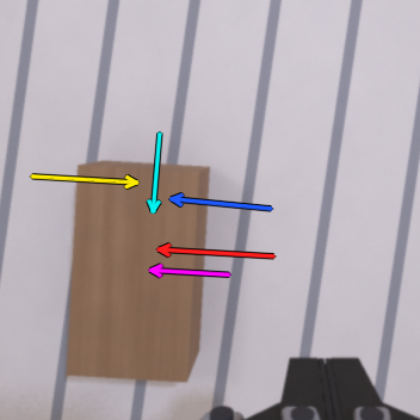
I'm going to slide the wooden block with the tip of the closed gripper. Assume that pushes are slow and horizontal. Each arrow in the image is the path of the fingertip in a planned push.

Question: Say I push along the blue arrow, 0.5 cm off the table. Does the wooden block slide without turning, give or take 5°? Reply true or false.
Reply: false

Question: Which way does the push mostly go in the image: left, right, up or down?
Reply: left
